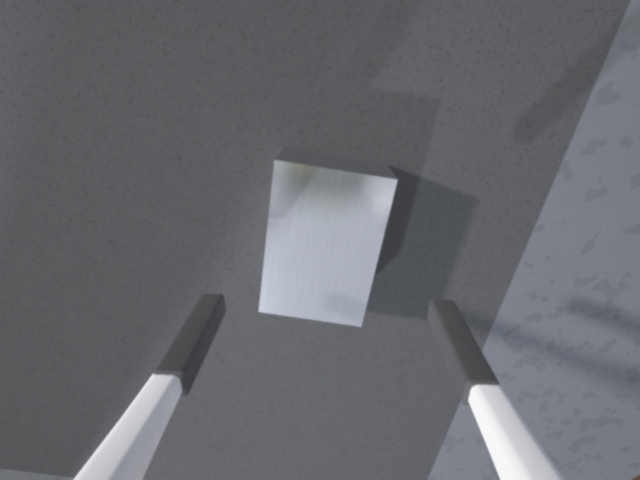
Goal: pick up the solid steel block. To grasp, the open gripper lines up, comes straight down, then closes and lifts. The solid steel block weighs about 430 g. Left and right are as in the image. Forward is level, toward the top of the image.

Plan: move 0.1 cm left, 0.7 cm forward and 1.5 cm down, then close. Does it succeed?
No.

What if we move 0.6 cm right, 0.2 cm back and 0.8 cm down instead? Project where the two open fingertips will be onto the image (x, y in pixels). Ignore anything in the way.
(251, 295) and (439, 300)

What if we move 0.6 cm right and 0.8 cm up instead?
(239, 320) and (458, 326)

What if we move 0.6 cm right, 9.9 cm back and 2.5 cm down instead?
(275, 451) and (403, 455)
